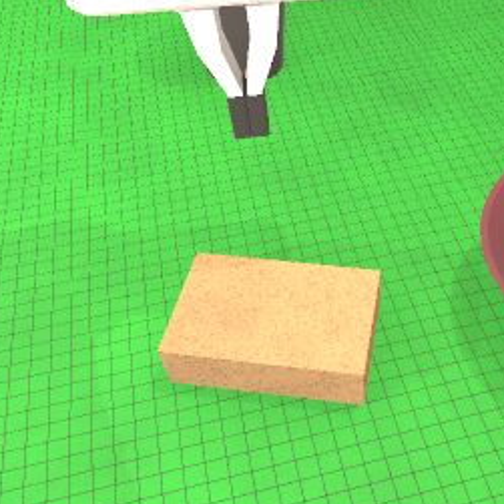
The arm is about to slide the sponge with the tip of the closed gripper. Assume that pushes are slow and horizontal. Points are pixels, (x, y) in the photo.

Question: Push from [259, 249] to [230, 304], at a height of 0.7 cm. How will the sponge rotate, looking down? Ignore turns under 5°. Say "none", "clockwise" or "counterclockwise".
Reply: counterclockwise
